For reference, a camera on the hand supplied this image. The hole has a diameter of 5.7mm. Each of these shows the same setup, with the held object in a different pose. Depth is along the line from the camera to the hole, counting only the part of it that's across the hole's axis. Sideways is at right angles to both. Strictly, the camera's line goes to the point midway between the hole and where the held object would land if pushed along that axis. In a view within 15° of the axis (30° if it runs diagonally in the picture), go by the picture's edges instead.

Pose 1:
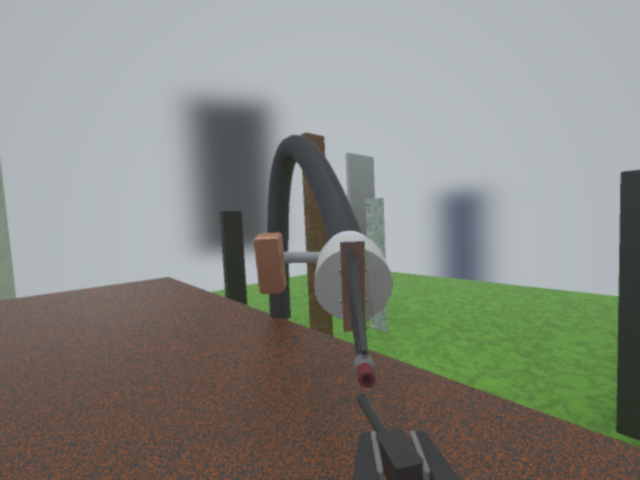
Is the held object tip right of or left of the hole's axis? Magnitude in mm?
5 mm left

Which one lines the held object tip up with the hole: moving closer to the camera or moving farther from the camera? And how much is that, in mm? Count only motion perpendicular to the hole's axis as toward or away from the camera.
4 mm closer

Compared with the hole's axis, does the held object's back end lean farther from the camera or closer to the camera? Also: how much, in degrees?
5° farther
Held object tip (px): (361, 398)
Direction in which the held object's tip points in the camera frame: [-0.22, -0.05, 0.97]

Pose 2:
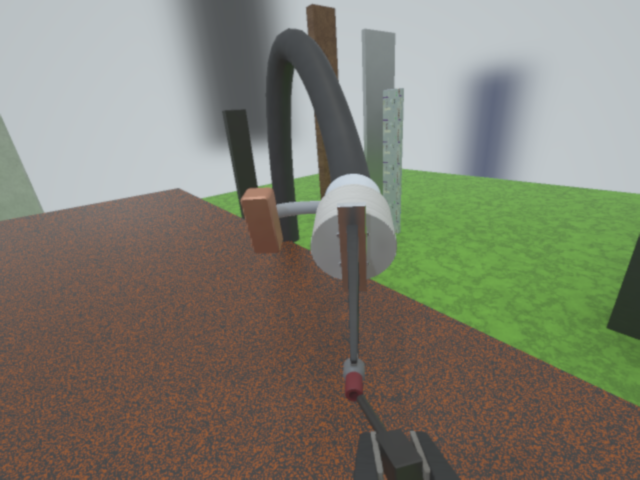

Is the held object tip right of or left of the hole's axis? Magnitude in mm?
4 mm right

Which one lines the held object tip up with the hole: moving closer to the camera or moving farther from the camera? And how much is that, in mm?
1 mm farther

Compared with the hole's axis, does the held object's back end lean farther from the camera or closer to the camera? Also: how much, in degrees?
18° closer
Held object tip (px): (361, 399)
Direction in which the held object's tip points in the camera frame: [-0.23, -0.04, 0.97]

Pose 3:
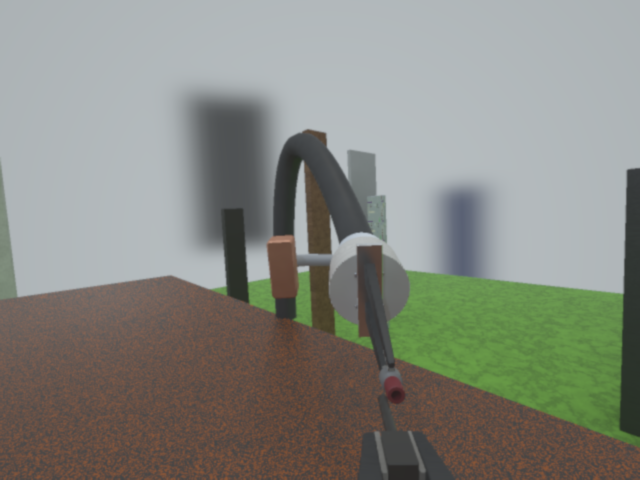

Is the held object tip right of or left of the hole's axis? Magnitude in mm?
8 mm left

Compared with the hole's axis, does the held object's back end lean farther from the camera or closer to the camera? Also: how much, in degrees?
0°
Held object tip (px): (382, 399)
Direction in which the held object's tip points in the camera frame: [0.03, -0.03, 1.00]

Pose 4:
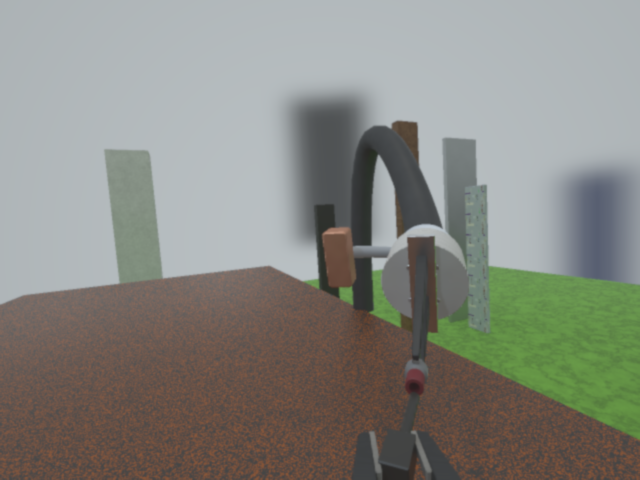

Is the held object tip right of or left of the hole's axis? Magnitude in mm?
1 mm right

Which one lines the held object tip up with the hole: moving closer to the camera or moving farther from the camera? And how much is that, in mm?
4 mm closer

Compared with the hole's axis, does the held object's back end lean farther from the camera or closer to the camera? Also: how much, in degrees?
4° farther
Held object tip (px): (414, 396)
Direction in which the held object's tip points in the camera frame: [0.40, -0.11, 0.91]

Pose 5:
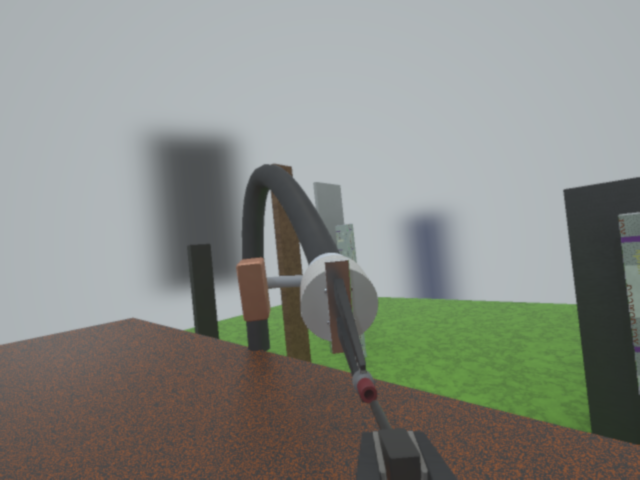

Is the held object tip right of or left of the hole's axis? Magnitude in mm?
0 mm

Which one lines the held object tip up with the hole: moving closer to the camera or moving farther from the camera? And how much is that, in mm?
2 mm closer

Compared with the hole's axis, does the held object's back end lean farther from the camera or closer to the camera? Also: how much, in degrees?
0°
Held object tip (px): (374, 405)
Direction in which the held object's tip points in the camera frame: [-0.06, 0.08, 1.00]

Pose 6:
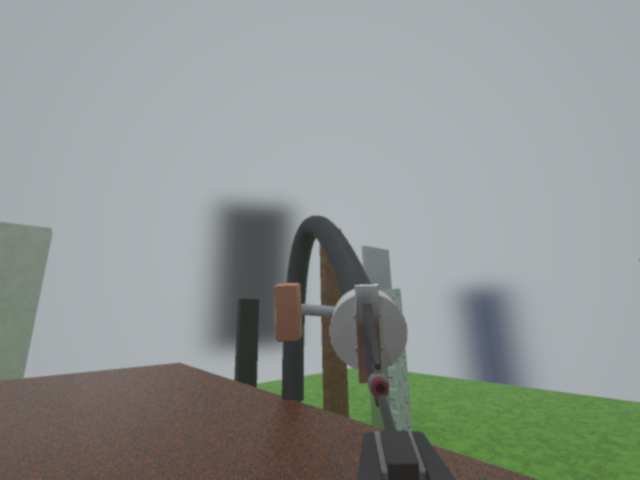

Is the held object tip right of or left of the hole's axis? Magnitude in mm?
0 mm

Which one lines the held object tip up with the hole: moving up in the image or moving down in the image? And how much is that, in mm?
4 mm up

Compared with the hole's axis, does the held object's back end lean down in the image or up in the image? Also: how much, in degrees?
18° down
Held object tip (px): (382, 399)
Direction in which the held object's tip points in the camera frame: [0.04, -0.02, 1.00]

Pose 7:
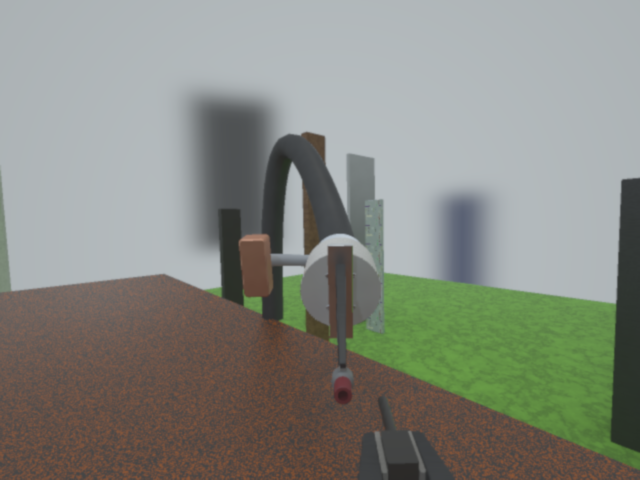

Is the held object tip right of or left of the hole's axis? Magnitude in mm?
21 mm right

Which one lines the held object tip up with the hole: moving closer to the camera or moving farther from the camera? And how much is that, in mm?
5 mm closer

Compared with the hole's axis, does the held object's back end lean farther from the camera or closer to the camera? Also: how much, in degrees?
1° closer
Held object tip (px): (382, 400)
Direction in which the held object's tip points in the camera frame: [0.04, 0.00, 1.00]
